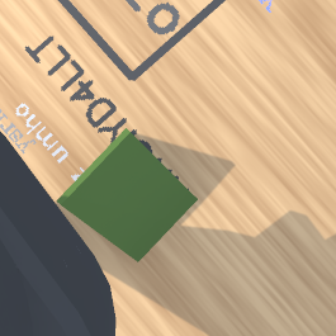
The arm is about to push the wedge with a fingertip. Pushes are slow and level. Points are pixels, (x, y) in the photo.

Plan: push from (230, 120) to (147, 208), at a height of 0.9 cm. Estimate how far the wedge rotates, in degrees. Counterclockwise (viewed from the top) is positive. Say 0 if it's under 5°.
-33
